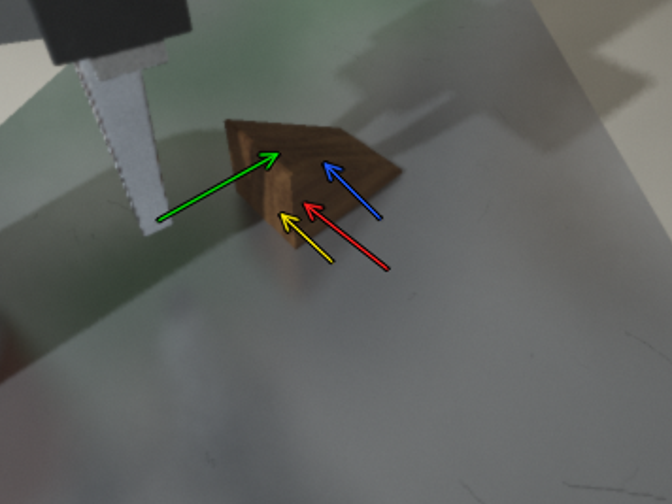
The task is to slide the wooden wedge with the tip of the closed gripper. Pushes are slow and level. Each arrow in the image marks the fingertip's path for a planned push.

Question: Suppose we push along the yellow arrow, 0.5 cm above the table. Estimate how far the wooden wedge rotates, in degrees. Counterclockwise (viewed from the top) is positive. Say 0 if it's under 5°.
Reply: -34
